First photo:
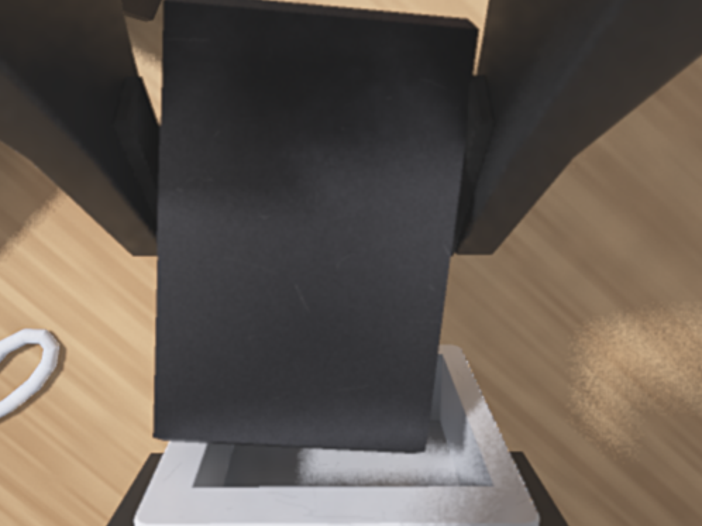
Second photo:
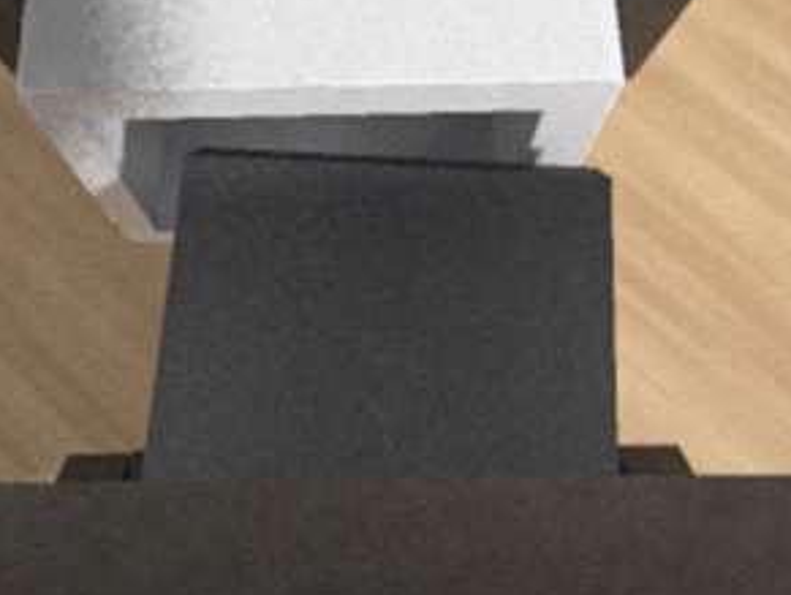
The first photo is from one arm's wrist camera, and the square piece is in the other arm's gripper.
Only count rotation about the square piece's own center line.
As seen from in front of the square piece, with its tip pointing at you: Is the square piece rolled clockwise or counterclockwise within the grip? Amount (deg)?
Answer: clockwise, 2°
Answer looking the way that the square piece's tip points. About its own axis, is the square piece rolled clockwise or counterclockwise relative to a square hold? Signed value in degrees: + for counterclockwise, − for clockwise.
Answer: 2
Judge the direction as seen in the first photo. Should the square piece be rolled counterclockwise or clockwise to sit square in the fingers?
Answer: clockwise
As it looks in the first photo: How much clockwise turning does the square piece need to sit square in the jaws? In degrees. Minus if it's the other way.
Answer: 2
